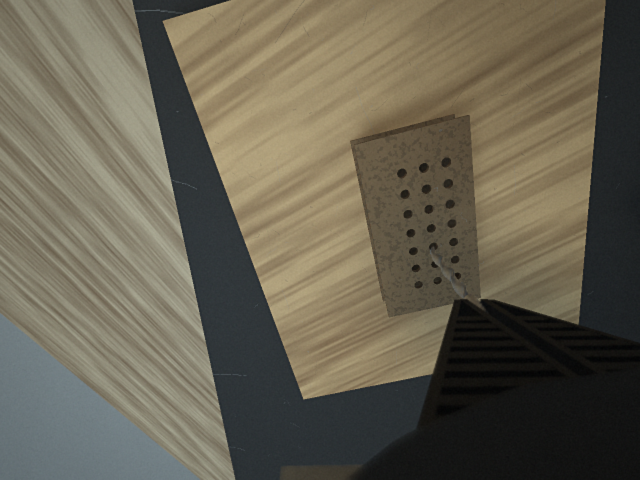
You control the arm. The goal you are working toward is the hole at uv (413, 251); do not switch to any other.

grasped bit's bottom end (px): (432, 251)
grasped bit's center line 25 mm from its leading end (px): (461, 288)
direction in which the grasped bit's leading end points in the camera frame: [-0.01, -0.41, 0.91]
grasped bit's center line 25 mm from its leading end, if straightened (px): (462, 286)
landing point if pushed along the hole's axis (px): (414, 229)
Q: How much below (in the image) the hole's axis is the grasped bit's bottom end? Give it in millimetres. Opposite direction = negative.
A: -10.3
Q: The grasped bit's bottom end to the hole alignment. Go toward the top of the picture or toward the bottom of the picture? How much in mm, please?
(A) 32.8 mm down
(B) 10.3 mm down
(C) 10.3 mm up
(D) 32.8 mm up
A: B
